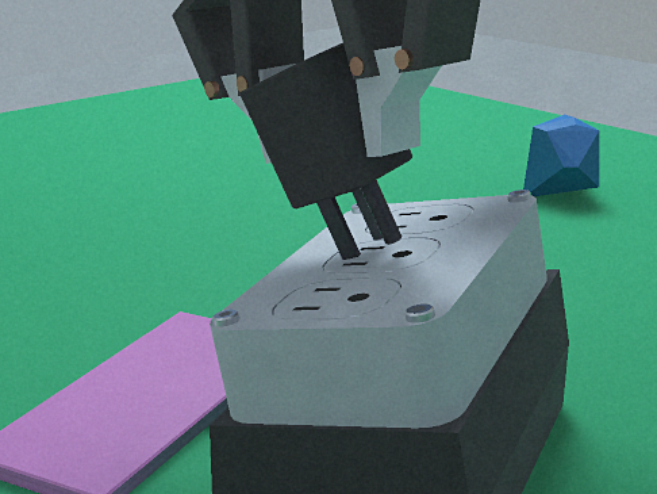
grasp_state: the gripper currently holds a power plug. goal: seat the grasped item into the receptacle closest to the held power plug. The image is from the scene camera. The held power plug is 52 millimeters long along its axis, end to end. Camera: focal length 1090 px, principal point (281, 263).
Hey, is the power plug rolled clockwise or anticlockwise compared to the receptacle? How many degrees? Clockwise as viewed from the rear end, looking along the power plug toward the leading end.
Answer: clockwise, 23.1°
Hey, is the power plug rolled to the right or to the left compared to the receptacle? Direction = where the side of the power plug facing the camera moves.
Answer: left
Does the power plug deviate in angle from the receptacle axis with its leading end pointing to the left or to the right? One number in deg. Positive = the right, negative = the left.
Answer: +14.0
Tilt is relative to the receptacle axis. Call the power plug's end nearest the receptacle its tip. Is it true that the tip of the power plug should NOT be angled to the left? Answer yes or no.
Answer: no
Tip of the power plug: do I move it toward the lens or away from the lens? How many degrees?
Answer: Away from the lens, 6.7°
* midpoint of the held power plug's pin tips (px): (380, 245)
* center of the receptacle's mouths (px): (381, 255)
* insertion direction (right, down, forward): [0.19, 0.94, 0.28]
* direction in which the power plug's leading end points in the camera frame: [0.42, 0.90, 0.14]
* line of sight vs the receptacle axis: 73.2°
